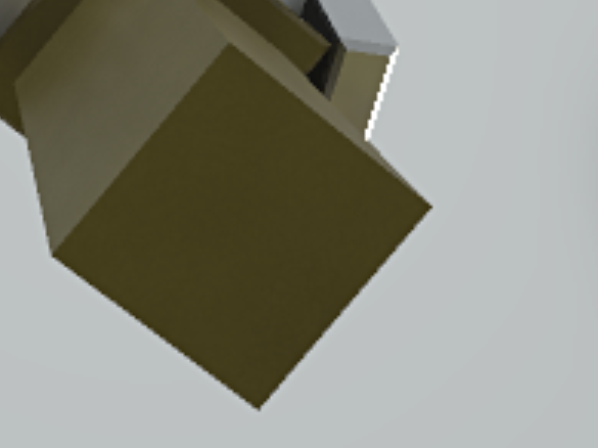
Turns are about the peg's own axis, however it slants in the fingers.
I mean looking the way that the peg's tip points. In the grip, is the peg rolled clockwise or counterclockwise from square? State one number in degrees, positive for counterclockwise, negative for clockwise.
+29
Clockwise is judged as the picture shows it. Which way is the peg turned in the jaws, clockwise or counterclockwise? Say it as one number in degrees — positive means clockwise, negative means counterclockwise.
+29
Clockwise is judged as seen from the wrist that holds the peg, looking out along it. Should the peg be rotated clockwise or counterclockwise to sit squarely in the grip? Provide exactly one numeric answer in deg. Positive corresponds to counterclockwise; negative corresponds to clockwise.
-29
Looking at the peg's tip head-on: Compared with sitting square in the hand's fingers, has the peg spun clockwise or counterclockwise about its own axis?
Clockwise
